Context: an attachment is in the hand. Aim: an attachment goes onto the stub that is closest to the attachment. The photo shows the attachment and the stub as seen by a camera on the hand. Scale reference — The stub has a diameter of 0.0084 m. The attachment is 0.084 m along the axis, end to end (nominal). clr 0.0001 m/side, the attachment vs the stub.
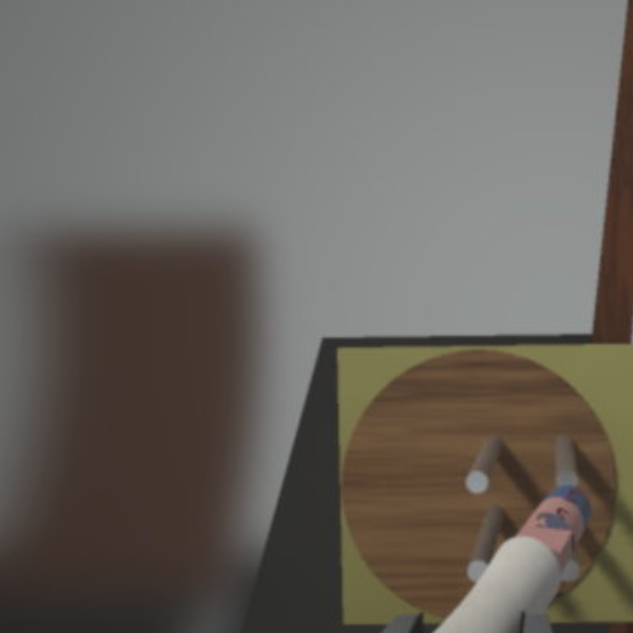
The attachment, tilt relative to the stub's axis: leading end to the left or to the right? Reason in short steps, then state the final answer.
Leading end at [568, 507]
50 mm back along its center line: [514, 591]
If it were straight, that would be at [574, 594]
The difference has a component of 60.8 px to the left
At about 4.36 px/mm, that's 60.8 / 4.36 = 13.9 mm
Its back end leans asin(13.9 / 50) = 16° that way, so its leading end points to the right
Answer: right
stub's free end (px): [567, 481]
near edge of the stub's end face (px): [566, 470]
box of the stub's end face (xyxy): [556, 470, 578, 492]
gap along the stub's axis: 25.6 mm
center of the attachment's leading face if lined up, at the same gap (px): [568, 507]
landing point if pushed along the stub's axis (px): [566, 481]
